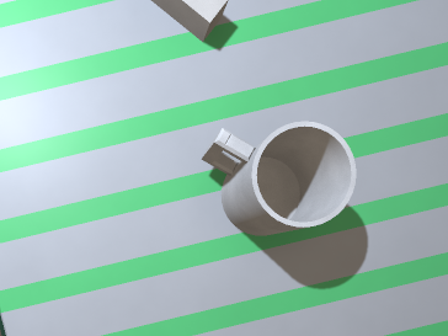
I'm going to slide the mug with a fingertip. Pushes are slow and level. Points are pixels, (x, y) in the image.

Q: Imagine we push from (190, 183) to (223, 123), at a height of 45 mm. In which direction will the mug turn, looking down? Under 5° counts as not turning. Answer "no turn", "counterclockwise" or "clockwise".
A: clockwise
